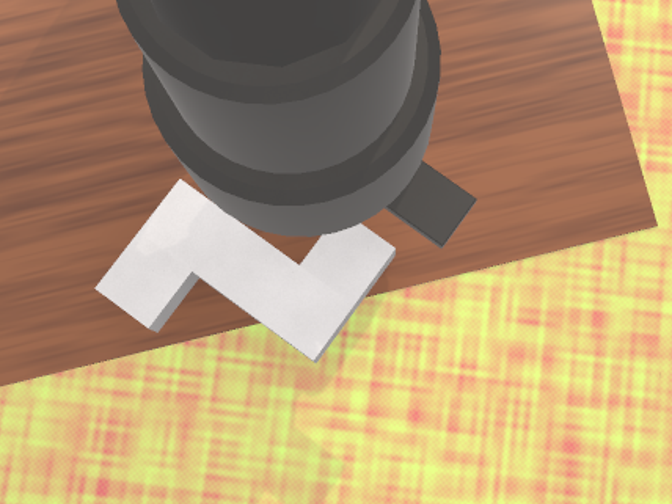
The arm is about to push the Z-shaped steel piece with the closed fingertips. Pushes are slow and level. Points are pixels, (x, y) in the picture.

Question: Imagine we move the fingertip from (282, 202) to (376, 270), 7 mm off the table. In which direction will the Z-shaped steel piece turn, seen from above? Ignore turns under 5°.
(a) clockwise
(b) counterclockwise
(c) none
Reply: a
